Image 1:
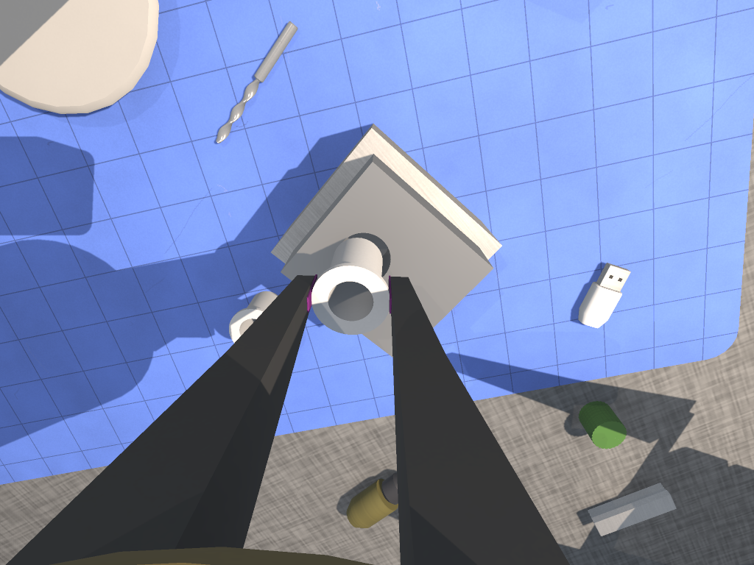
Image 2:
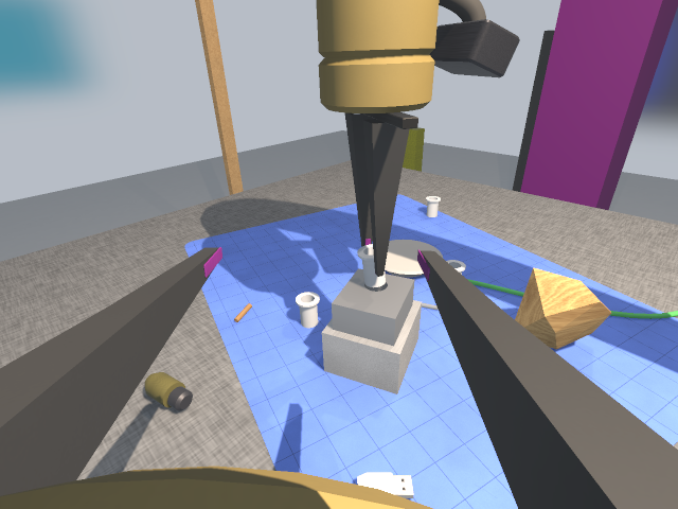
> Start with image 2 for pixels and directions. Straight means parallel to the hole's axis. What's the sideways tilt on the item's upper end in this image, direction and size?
Left, 6.0°
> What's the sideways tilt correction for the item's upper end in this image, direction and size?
Right, 6.0°
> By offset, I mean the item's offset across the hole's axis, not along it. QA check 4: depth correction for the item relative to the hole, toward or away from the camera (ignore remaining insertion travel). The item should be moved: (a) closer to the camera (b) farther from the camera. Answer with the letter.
a
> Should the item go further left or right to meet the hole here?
right
